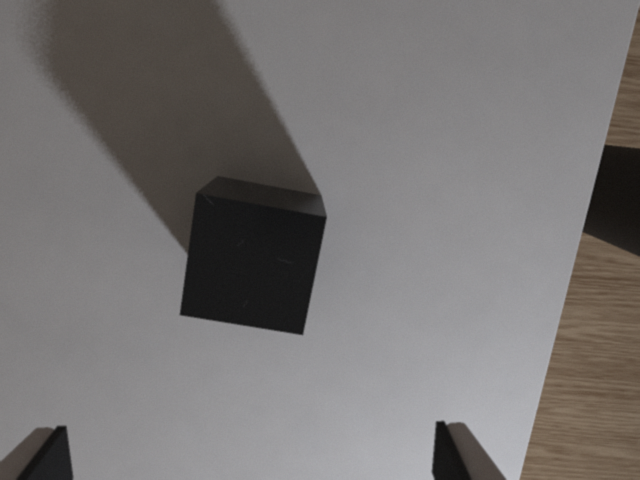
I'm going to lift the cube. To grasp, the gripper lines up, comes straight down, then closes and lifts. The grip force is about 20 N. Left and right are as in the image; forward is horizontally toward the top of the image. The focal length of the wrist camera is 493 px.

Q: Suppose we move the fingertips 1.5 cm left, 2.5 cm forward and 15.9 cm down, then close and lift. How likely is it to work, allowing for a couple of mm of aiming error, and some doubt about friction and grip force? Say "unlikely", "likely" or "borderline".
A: likely
